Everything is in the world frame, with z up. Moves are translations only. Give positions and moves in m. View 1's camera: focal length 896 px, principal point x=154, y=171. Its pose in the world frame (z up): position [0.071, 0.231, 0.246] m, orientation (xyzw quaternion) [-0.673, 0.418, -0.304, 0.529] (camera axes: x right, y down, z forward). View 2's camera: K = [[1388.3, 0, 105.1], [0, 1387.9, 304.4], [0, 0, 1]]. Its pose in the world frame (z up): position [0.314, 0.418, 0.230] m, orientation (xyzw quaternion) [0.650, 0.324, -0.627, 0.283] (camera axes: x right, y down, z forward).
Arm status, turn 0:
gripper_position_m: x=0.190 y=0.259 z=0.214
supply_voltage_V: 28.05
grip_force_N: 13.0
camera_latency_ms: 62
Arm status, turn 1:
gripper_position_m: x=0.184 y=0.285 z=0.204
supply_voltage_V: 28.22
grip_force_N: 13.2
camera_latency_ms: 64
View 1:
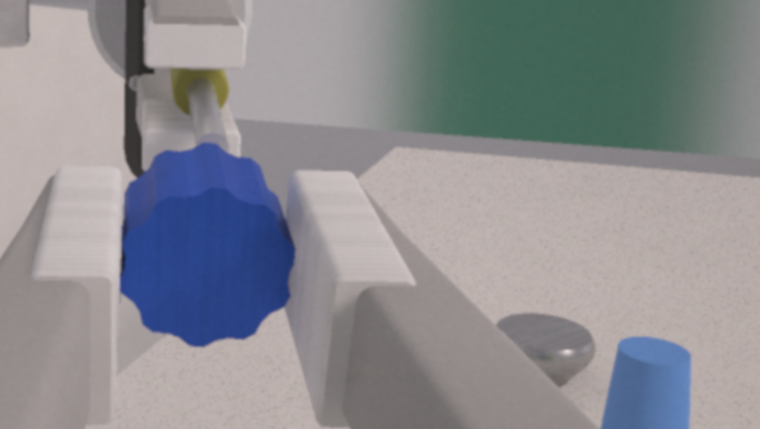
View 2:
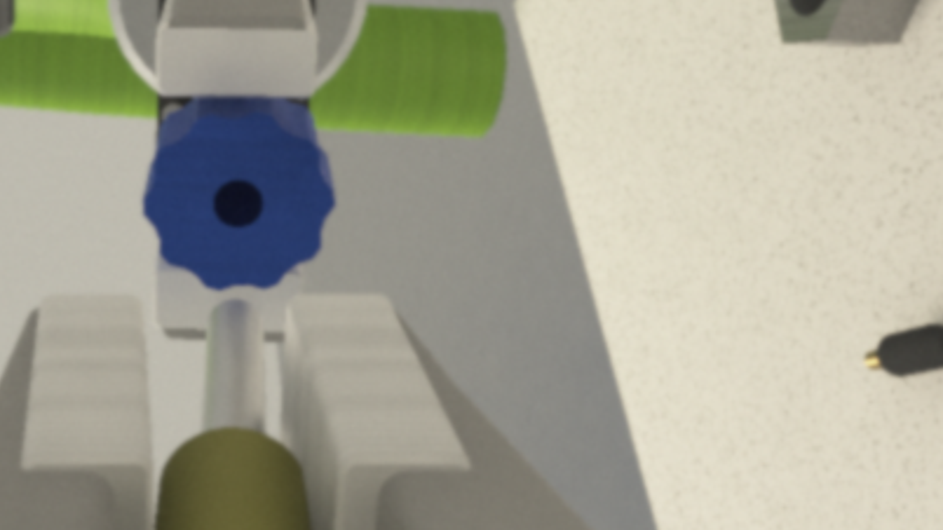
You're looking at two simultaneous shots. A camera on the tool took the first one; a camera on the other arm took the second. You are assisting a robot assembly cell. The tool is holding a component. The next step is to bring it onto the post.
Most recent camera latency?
64 ms

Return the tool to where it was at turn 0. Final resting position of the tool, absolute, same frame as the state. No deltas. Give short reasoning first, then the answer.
Now at x=0.184 y=0.285 z=0.204
Move by x=0.006 y=-0.026 z=0.010
x: 0.184 + 0.006 = 0.190
y: 0.285 - 0.026 = 0.259
z: 0.204 + 0.010 = 0.214
=> x=0.190 y=0.259 z=0.214

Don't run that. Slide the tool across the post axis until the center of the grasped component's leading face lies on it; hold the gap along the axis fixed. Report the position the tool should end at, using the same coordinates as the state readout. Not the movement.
x=0.186 y=0.281 z=0.204
